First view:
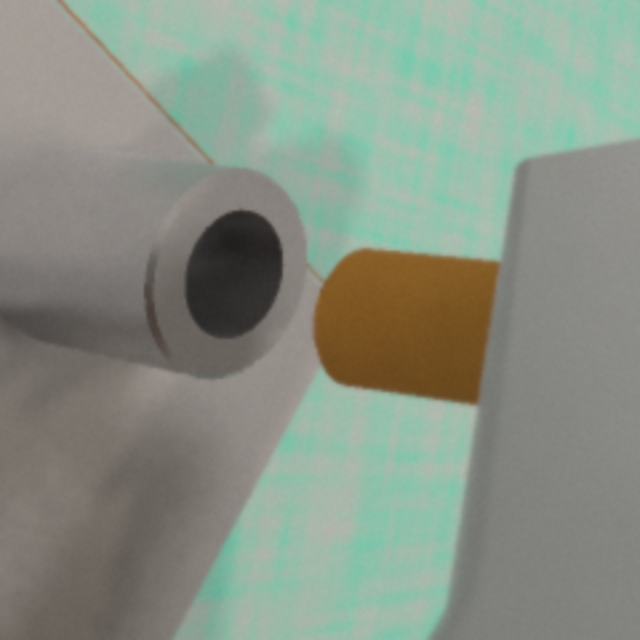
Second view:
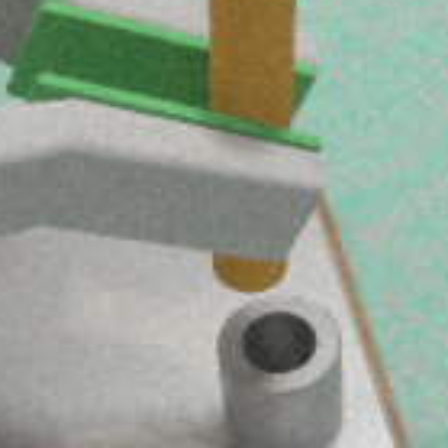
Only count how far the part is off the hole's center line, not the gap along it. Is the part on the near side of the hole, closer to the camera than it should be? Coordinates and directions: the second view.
No

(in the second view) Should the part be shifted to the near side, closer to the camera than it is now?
Yes

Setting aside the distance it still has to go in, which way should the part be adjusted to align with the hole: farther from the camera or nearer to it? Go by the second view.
Nearer

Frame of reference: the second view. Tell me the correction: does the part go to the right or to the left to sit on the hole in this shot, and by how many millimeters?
To the right, 3 millimeters

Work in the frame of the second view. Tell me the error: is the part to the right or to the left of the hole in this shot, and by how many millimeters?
To the left, 3 millimeters

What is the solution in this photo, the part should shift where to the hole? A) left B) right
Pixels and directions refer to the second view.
B

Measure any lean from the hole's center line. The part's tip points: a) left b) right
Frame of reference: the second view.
a

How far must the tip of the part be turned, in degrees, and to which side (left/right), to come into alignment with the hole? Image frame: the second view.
3 degrees, right

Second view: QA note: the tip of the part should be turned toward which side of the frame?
Right
